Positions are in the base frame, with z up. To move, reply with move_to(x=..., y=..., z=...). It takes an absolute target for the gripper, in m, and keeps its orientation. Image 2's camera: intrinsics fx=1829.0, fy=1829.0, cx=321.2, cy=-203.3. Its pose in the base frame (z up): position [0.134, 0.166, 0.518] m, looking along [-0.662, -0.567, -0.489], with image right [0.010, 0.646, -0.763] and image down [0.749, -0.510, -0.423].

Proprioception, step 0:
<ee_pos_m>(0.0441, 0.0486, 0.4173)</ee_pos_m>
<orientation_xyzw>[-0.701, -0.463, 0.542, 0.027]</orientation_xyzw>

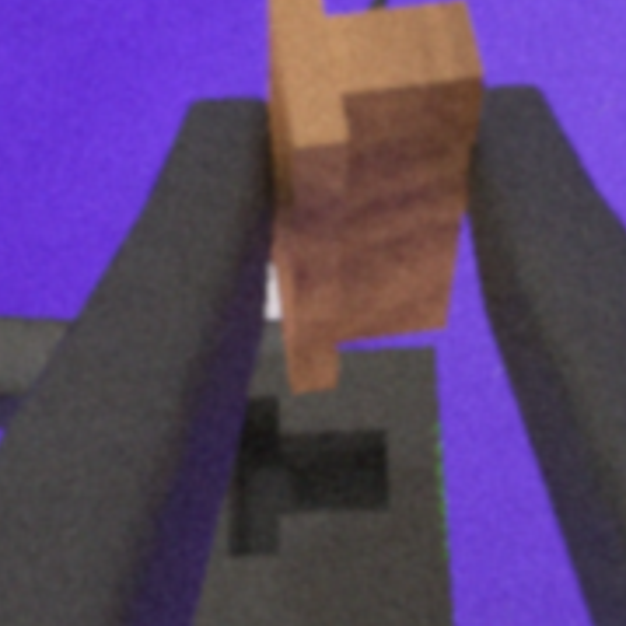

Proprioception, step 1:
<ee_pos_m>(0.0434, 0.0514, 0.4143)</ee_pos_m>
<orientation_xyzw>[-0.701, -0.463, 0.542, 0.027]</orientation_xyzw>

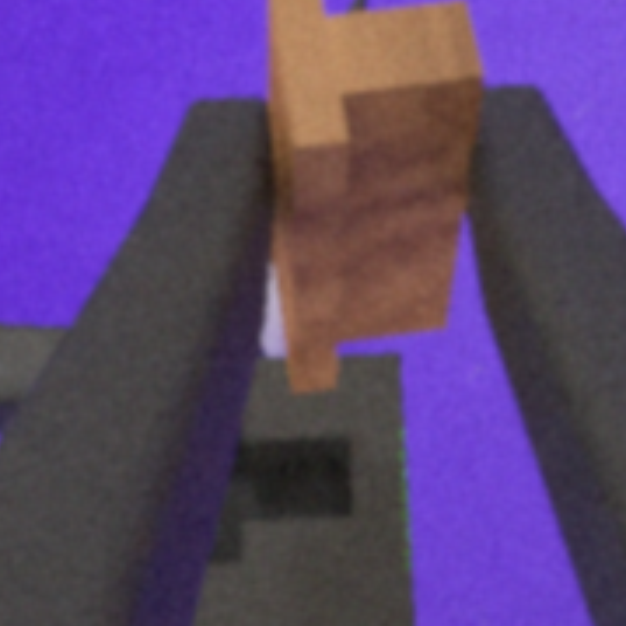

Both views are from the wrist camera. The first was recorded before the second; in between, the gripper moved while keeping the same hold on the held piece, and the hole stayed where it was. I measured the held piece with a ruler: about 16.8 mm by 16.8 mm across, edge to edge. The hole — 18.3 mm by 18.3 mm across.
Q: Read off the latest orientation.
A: [-0.701, -0.463, 0.542, 0.027]
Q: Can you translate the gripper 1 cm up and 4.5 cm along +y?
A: move_to(x=0.0434, y=0.0964, z=0.4243)
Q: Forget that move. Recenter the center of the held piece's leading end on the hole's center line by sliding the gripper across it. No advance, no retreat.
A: move_to(x=0.0511, y=0.0439, z=0.4224)
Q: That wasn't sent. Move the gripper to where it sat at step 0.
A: move_to(x=0.0441, y=0.0486, z=0.4173)
